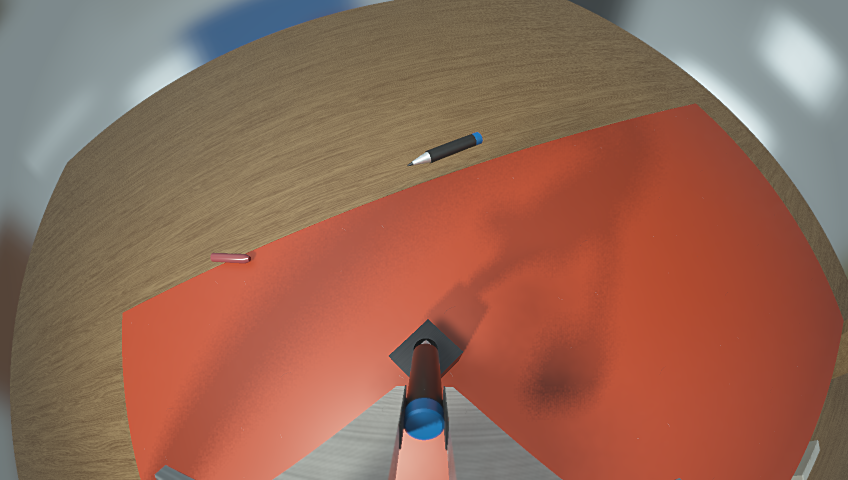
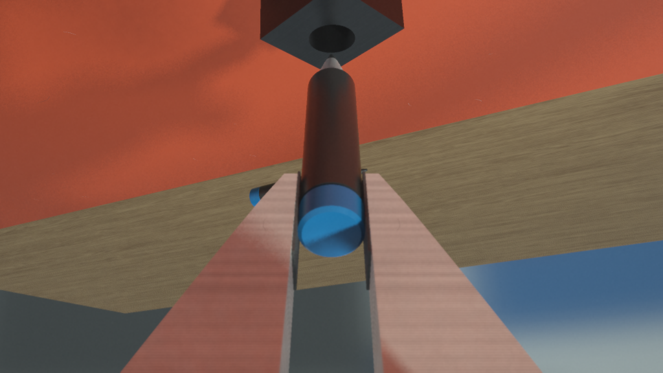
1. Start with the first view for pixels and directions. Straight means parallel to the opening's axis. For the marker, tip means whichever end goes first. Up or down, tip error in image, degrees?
Up 31.8°
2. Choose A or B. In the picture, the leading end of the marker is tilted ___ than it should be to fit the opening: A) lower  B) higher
B
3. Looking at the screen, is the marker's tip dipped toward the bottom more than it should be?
No
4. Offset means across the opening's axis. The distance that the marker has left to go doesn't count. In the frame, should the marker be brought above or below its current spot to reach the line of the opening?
Below
